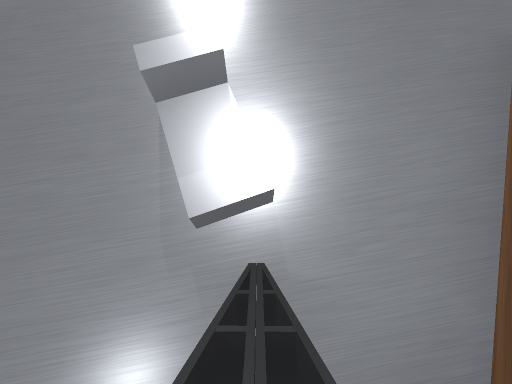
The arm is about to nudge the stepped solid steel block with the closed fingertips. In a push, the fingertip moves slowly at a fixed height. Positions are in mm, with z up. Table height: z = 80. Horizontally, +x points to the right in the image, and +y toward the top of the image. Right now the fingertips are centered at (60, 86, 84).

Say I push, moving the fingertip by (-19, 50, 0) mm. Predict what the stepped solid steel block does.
It slides along with almost no turn.
